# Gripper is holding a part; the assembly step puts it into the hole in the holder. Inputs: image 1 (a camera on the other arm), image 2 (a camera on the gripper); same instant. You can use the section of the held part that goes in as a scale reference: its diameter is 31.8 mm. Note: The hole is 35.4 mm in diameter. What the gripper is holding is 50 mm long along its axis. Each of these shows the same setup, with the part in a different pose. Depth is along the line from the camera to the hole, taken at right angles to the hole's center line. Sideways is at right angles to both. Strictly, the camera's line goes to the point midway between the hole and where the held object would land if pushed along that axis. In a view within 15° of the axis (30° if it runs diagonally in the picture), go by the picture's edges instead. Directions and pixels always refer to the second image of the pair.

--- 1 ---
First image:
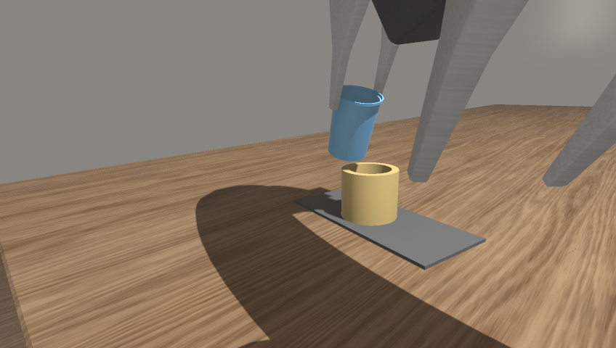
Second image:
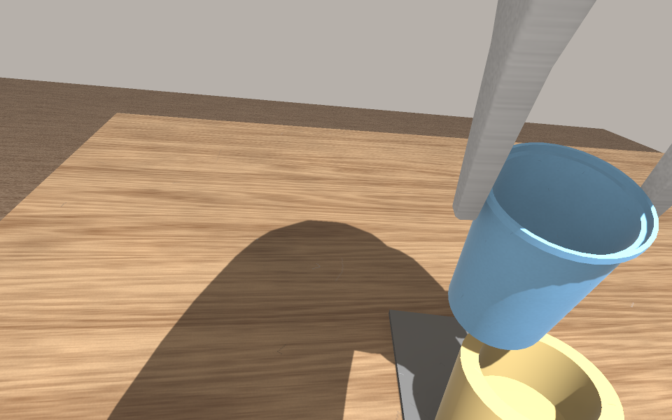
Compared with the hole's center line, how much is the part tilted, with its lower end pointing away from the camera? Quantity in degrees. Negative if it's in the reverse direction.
18

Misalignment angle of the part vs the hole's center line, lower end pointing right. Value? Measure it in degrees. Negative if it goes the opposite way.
-8

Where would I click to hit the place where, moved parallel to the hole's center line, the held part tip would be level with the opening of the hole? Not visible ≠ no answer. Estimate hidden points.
(485, 333)

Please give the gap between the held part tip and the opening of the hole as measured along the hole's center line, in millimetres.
13.2

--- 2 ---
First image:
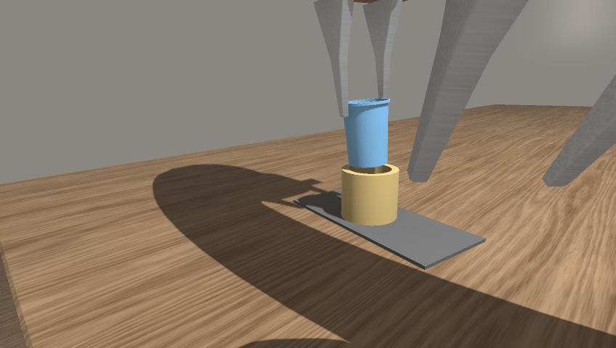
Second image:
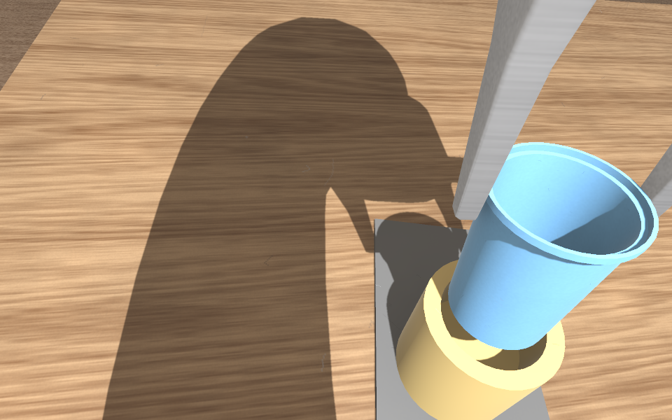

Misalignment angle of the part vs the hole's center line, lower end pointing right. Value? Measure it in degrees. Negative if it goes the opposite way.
4

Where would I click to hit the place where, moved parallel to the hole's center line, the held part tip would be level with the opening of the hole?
(491, 310)

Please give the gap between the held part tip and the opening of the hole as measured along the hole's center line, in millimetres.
4.5

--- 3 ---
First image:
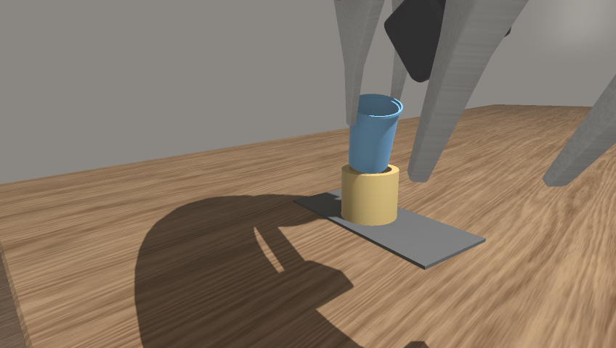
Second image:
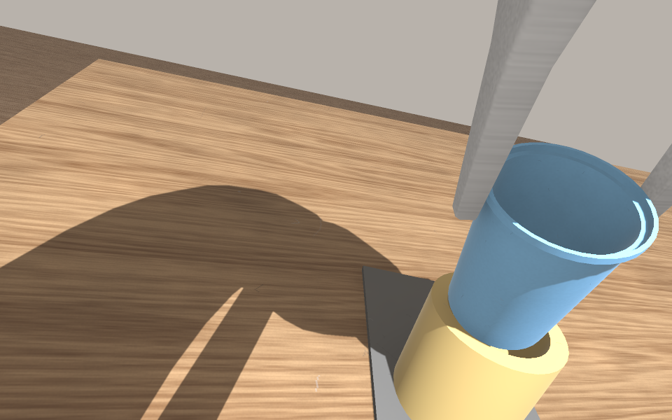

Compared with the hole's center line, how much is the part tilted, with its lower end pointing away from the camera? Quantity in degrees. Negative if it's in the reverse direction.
21

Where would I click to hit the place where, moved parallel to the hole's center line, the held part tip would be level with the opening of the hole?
(488, 317)

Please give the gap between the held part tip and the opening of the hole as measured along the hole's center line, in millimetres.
6.3

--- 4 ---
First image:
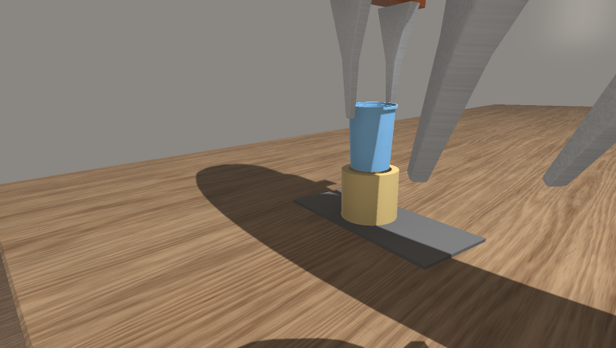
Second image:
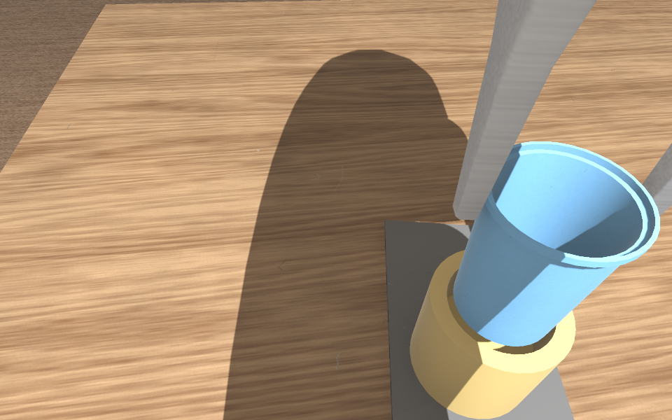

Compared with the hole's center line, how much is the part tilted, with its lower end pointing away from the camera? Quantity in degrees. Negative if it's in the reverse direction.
3

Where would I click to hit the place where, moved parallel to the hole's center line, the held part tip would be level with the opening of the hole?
(500, 302)

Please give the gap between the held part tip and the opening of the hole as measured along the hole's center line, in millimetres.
1.8
